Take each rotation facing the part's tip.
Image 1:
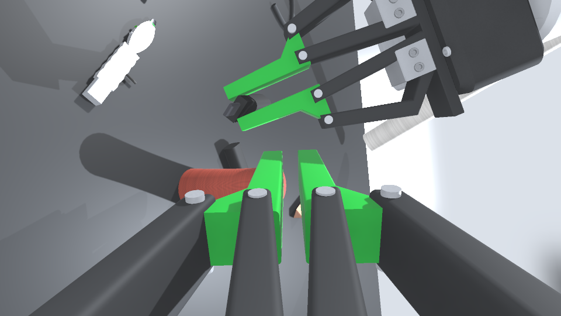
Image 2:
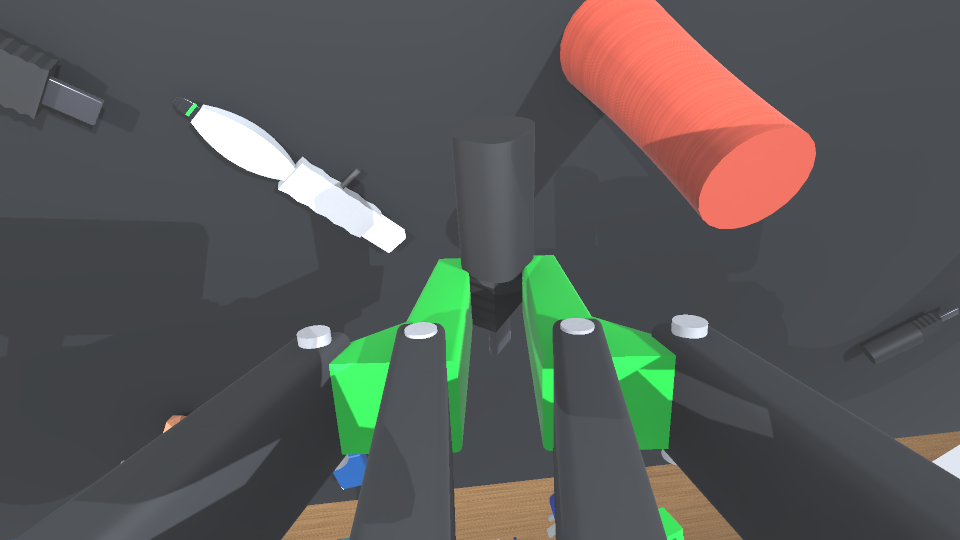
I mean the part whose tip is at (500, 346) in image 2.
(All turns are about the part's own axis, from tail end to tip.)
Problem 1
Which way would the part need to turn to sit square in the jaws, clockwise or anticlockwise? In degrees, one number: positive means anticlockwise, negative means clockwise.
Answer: -30

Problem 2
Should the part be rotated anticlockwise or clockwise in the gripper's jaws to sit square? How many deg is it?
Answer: clockwise, 30°
